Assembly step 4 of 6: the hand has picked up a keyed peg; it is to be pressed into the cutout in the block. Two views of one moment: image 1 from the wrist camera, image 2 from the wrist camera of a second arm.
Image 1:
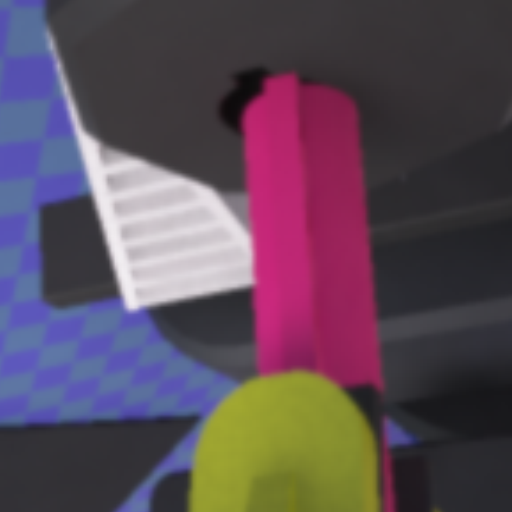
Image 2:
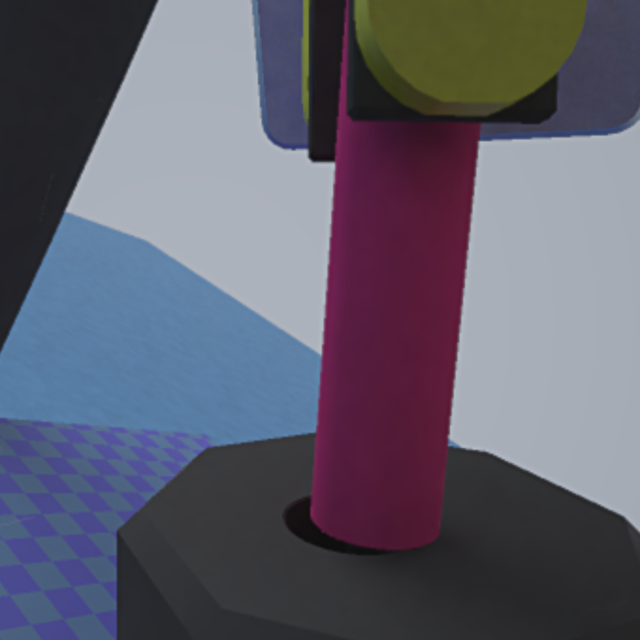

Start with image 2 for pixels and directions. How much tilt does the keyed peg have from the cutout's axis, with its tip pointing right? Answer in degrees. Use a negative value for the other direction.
-0.6
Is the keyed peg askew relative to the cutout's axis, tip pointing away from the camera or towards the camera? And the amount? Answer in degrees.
towards, 1.8°
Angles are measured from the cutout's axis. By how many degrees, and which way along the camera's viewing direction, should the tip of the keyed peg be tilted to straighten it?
1.8° away from the camera
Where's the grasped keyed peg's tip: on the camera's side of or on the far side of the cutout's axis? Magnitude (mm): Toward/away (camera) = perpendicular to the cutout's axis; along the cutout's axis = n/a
camera's side, 0.5 mm
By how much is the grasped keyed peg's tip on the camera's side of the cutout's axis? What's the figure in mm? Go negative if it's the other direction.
0.5
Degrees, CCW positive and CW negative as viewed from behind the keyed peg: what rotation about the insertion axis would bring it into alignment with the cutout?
5.9°
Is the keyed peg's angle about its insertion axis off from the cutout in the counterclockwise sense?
No.
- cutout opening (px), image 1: (278, 110)
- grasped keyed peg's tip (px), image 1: (299, 114)
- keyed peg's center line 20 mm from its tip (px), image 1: (315, 320)
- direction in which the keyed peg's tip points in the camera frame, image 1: [-0.07, -0.96, 0.28]
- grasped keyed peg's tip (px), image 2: (373, 523)
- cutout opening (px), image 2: (349, 521)
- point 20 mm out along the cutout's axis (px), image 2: (366, 282)
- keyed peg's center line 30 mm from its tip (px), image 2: (405, 146)
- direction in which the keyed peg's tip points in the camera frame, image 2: [-0.04, 0.98, 0.18]
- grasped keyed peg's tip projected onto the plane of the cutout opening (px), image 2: (373, 527)
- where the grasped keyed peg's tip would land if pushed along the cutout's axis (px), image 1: (299, 111)
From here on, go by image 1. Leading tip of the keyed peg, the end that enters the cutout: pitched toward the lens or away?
Away
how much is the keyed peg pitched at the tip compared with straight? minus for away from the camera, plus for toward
-1.8°
